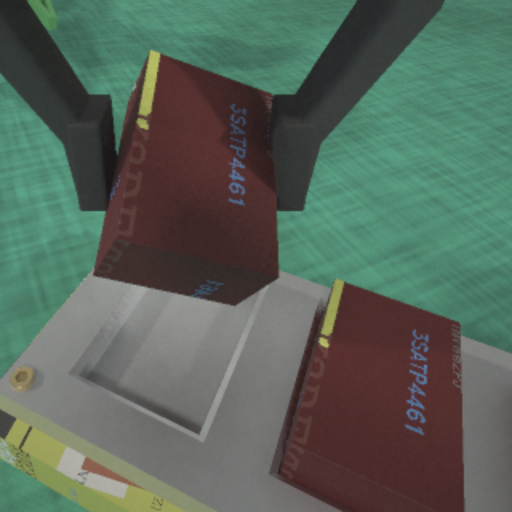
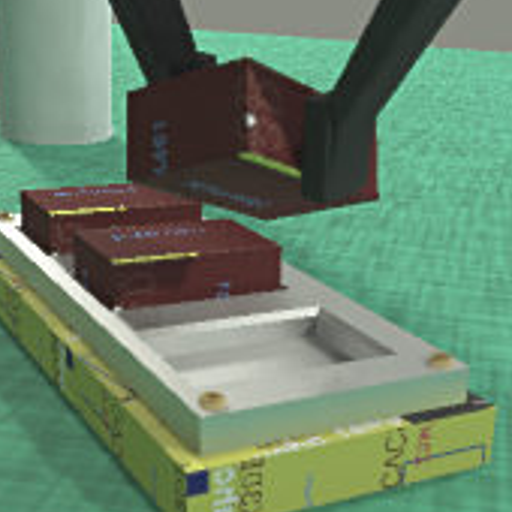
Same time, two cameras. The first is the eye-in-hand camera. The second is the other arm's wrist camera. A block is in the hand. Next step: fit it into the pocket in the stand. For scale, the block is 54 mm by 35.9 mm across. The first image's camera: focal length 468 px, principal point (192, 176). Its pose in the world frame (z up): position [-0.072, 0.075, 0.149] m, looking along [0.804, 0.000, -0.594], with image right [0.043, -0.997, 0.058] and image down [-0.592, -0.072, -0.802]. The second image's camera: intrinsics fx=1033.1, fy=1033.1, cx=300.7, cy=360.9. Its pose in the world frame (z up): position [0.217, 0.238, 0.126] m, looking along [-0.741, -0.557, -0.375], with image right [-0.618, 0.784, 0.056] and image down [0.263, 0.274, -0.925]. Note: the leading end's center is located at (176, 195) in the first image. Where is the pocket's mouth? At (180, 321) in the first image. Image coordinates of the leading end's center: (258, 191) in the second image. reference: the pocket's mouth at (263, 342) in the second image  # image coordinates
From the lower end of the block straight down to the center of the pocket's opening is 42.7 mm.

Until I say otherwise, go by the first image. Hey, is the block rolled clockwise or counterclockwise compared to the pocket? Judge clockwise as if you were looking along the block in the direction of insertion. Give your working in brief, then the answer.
Across its leading end, its midline runs from (112, 178) to (236, 212)
Matched to the pocket, that would run from (122, 156) to (230, 234)
So it's rolled about 24° counterclockwise
Final answer: Counterclockwise
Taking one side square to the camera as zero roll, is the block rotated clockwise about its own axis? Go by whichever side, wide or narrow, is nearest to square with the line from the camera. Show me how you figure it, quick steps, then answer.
Across its leading end, its midline runs from (112, 178) to (236, 212)
Square to the camera, that would run from (123, 156) to (230, 235)
So it's rolled about 26° counterclockwise
Final answer: No
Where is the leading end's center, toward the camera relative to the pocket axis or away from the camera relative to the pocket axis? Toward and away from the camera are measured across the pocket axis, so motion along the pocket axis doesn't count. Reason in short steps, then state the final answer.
The first image: leading end at (176, 195), pocket at (180, 321)
The second image: leading end at (258, 191), pocket at (263, 342)
Let g be the gap along the axis, d the offset away from the first image's camera, and s the offset to the right in the first image
s ≈ -3.2 mm
In the first image it looks 32.3 mm out along the axis: 0.59 g + 0.81 d + 0.01 s = 32.3
In the second image it looks 36.6 mm out along the axis: 0.93 g - 0.28 d + 0.22 s = 36.6
Solving: g = 42.8 mm, d = 8.8 mm
Final answer: Away
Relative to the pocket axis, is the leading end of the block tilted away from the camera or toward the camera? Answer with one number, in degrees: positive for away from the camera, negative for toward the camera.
20
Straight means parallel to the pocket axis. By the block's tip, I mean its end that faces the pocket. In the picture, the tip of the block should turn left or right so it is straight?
right
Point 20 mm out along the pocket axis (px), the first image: (183, 278)
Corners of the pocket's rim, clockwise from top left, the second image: (141, 333), (316, 308), (387, 352), (198, 383)
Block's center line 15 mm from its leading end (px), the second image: (257, 131)
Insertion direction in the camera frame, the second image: [-0.06, 0.93, 0.38]
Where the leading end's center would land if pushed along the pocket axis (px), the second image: (251, 354)
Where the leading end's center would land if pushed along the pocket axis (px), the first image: (171, 298)
